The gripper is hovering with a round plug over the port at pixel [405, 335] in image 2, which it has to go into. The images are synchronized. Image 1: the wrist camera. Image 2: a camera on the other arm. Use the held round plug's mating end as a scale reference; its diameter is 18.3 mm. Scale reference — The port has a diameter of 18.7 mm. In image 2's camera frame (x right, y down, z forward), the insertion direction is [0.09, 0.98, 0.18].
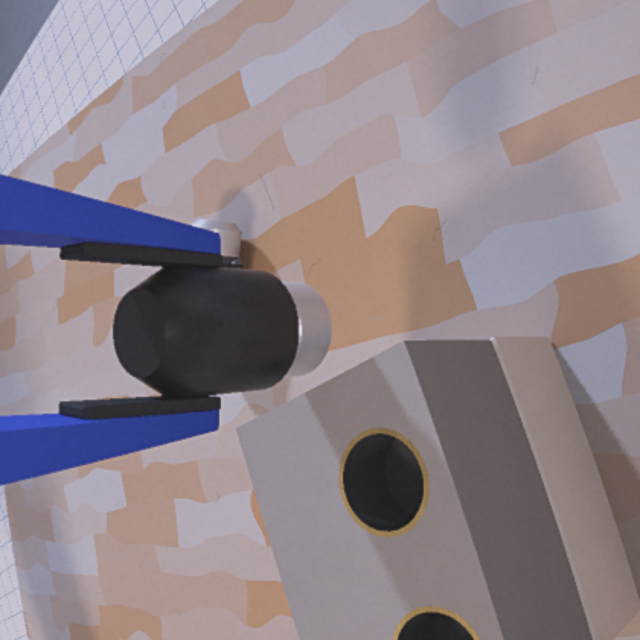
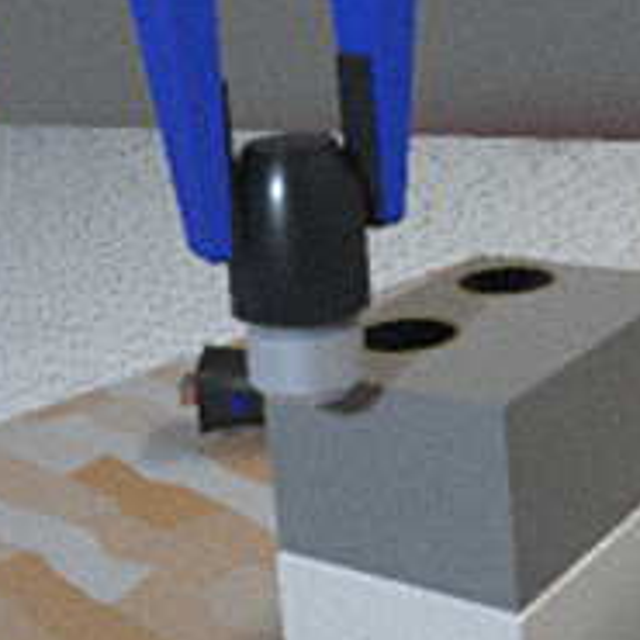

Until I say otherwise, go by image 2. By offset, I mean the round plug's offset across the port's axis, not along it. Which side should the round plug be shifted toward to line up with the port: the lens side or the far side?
the far side

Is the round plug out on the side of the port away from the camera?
No

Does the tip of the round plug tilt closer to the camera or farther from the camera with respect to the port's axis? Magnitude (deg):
1° closer

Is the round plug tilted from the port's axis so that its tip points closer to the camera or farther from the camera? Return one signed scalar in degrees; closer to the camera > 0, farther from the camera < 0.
1
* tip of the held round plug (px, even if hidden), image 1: (304, 328)
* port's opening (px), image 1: (381, 482)
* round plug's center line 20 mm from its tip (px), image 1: (230, 330)
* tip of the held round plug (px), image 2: (308, 391)
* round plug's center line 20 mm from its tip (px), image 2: (298, 268)
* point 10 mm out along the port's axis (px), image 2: (400, 280)
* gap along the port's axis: 2 mm
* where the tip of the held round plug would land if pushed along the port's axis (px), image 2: (309, 402)
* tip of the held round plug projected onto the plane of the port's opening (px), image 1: (310, 328)
